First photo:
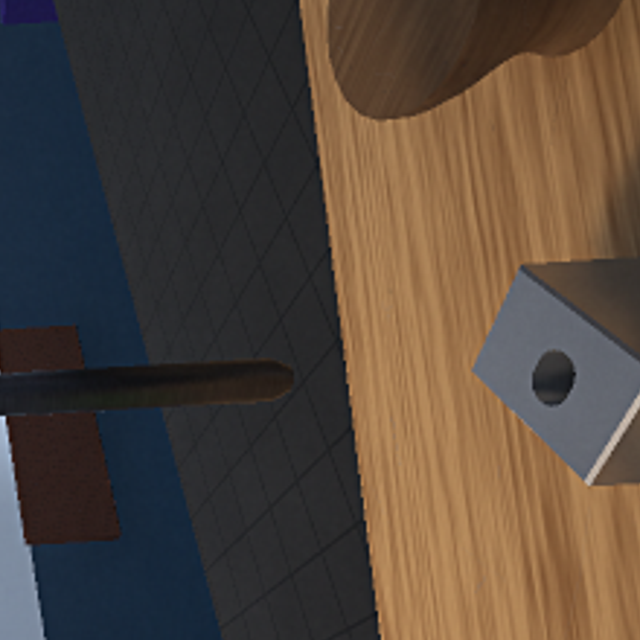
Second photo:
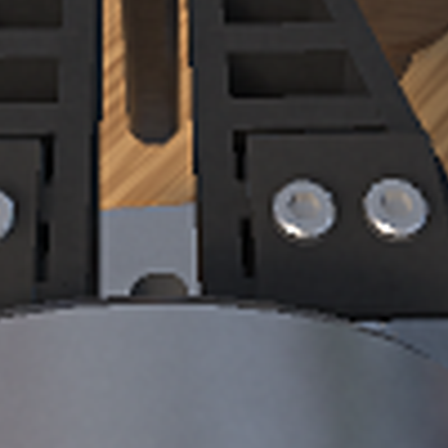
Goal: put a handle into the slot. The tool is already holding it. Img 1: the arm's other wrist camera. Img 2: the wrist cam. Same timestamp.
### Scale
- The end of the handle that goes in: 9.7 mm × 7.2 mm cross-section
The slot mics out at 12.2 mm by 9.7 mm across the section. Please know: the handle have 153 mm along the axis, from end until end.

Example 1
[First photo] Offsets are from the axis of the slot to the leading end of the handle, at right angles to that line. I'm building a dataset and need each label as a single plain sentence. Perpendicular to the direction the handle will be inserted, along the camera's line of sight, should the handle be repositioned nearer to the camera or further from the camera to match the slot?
It should be repositioned nearer to the camera.

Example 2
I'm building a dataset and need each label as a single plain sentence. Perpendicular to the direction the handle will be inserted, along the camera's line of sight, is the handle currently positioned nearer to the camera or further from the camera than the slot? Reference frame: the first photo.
It is positioned further from the camera.
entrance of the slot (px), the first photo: (552, 378)
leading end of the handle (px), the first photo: (288, 378)
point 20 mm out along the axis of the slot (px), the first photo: (454, 384)
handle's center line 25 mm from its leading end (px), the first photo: (168, 385)
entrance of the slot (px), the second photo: (159, 296)
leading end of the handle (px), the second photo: (154, 135)
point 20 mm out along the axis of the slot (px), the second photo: (157, 247)
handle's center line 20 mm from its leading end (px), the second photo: (152, 70)
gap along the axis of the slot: 52.0 mm
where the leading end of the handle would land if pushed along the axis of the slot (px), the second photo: (159, 273)
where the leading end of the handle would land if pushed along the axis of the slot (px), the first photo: (537, 363)
